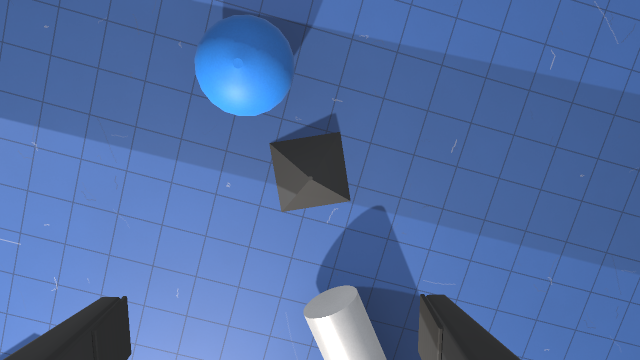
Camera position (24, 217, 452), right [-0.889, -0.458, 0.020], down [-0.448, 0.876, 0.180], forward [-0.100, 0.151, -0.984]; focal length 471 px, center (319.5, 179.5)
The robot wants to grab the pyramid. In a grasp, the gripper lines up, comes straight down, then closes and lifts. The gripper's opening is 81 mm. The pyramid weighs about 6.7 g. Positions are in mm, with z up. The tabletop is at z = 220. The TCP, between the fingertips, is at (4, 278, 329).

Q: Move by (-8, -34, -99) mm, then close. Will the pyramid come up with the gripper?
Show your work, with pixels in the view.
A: Open fingertips: (252, 173) and (421, 173)
Their height above the table: 10 mm
Way in: clear.
The fingers overlap it by 6 mm from their tips.
They meet a corner or a slope.
That's too steep for friction to hold.
Answer: No.
